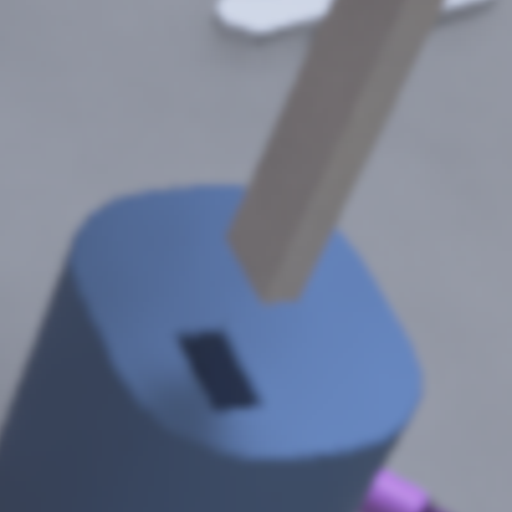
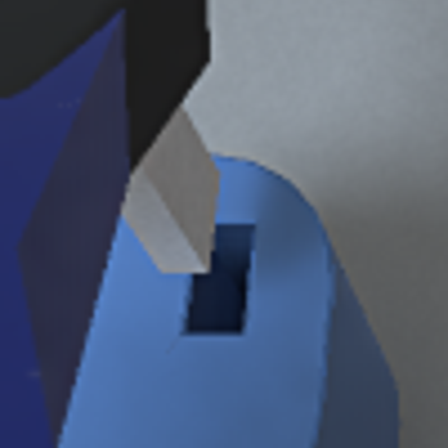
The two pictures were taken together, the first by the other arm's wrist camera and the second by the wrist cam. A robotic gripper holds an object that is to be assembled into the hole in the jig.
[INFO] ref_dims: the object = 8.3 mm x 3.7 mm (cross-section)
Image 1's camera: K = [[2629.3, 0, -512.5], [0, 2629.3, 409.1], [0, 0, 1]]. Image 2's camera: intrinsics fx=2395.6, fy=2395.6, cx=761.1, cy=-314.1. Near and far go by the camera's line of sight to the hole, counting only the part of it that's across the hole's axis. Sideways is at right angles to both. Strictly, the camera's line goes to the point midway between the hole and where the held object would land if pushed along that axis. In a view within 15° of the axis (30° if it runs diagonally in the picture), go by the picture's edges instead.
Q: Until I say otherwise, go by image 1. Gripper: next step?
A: It's lined up and straight, so push it straight in.
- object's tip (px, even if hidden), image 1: [259, 272]
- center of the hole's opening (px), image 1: [219, 369]
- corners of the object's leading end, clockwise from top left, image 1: [230, 244], [257, 241], [290, 301], [262, 304]
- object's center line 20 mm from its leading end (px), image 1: [335, 110]
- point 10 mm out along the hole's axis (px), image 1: [252, 297]
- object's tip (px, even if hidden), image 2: [193, 225]
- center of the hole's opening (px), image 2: [219, 277]
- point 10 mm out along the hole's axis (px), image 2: [196, 239]
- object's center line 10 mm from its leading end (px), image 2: [166, 182]
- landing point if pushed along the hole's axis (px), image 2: [224, 277]
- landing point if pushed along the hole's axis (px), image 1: [214, 369]

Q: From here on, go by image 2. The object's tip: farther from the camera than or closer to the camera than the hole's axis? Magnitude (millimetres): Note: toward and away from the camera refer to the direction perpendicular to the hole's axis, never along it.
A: 0.3 mm closer
